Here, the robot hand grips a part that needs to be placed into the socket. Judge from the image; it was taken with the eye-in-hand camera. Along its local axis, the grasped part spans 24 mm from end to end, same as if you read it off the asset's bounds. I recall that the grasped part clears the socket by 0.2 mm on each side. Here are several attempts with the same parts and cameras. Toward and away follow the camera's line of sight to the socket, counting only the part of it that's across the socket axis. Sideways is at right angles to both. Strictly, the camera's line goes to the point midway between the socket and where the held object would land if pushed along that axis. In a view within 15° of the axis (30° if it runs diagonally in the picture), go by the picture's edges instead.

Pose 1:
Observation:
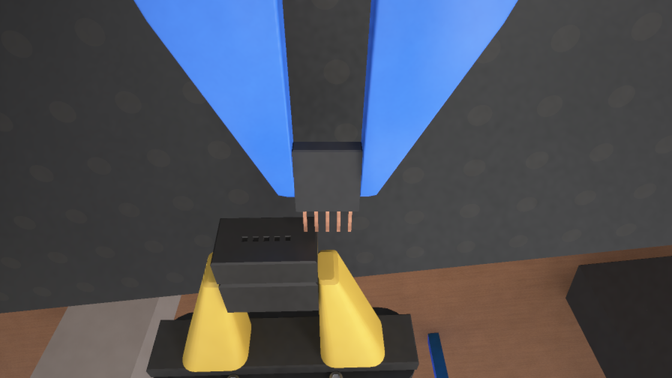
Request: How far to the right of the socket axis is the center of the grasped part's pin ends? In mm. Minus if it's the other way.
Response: 14
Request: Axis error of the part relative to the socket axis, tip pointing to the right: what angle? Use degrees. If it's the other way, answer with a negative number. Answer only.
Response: -1
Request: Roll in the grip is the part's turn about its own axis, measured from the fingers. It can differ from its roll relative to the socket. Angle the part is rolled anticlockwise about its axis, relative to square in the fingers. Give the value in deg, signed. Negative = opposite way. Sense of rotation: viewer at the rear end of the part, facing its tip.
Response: 0
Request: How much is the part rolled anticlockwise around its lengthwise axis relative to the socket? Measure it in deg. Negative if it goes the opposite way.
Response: -1
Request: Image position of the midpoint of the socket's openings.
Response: (266, 238)
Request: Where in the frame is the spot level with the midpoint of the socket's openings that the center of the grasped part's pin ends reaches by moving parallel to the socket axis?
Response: (327, 237)
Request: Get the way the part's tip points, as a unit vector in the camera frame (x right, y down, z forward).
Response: [-0.01, 0.76, 0.65]

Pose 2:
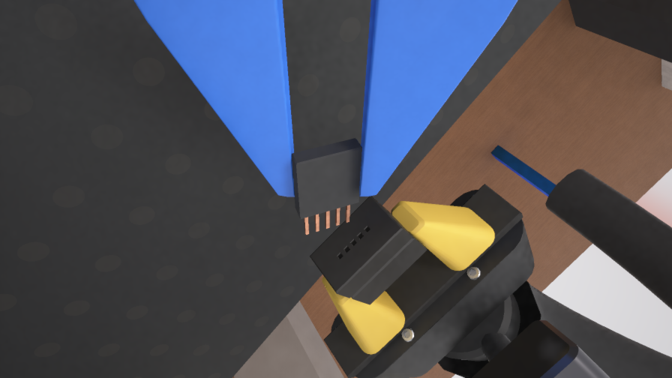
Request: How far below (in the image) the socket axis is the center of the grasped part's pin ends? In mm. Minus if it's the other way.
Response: 0
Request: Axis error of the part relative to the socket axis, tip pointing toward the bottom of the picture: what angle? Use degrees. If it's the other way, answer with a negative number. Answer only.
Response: 33
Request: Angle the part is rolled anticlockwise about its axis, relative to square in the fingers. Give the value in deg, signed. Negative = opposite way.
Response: 21
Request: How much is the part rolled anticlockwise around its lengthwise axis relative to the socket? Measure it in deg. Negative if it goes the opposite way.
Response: -11
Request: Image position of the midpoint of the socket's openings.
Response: (353, 242)
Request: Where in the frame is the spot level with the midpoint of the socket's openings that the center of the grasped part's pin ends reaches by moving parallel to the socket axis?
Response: (353, 242)
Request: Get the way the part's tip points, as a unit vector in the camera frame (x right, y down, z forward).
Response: [-0.01, 0.69, 0.72]

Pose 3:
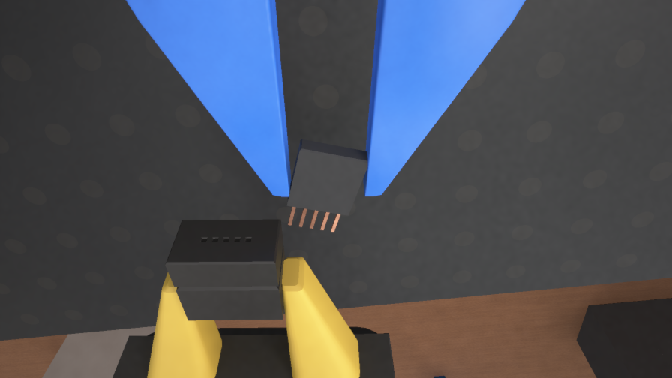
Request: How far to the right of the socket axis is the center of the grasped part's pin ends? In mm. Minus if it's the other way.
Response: 20
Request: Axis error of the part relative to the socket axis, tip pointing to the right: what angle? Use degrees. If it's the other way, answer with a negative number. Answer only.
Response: -12
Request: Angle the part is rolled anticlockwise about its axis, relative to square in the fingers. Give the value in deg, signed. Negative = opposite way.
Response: 0
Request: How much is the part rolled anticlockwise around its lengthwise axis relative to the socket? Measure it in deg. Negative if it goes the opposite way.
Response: 0
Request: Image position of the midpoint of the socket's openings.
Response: (226, 239)
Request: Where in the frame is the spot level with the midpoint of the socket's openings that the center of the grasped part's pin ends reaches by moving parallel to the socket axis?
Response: (311, 231)
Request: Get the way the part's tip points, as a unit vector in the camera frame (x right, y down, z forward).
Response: [-0.24, 0.69, 0.68]

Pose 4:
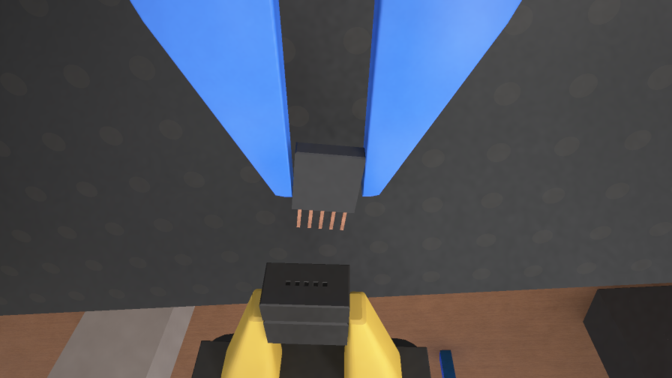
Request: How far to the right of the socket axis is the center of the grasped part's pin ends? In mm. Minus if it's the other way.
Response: 4
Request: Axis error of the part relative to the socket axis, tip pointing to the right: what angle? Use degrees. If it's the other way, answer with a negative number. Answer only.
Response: -6
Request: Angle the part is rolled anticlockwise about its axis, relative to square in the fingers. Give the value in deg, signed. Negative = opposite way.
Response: 0
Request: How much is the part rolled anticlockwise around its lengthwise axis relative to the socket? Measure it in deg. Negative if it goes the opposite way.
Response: 2
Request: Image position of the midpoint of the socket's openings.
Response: (306, 283)
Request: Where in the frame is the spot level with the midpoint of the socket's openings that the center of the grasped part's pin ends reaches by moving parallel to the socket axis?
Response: (321, 283)
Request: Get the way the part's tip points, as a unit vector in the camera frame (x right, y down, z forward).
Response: [-0.11, 0.70, 0.71]

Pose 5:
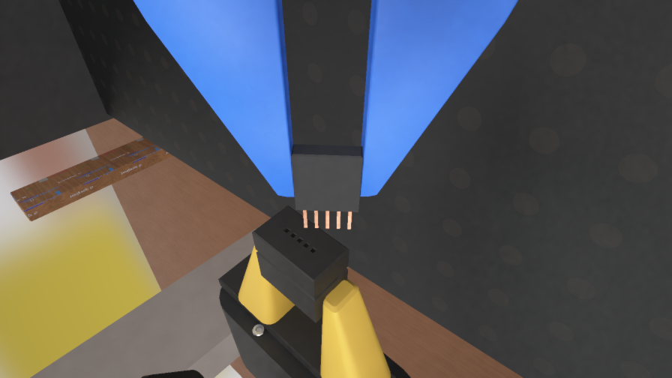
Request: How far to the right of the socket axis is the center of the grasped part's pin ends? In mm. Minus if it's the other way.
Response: 7
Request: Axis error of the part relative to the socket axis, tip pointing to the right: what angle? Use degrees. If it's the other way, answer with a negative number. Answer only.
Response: 0
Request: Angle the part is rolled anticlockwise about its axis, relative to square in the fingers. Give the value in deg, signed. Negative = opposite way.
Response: -3
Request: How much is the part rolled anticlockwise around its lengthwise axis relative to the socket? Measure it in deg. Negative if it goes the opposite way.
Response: 40
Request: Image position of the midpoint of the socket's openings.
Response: (299, 239)
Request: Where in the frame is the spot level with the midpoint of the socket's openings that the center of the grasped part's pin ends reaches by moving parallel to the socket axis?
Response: (327, 263)
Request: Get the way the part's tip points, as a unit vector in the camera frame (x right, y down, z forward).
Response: [-0.01, 0.69, 0.72]

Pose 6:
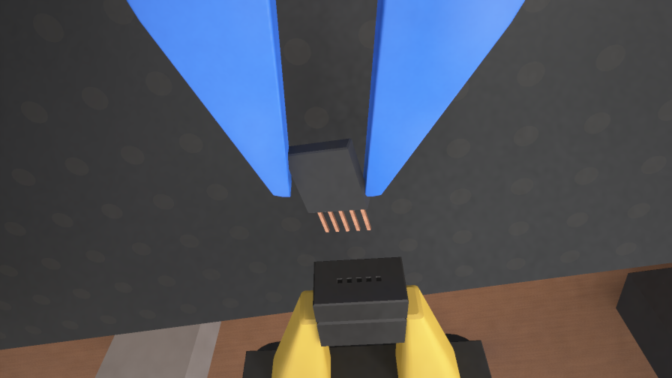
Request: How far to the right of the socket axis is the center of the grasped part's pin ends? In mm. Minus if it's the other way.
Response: -2
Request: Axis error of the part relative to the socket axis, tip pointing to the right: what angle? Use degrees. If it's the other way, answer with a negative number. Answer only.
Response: 12
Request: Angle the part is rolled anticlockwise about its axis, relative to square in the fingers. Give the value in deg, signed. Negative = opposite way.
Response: -14
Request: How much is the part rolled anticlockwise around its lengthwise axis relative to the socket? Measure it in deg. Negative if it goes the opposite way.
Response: -13
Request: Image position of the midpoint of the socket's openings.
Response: (358, 279)
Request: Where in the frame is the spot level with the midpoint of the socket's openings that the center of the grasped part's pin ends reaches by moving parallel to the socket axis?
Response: (351, 277)
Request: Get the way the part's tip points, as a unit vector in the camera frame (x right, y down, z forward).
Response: [0.29, 0.75, 0.60]
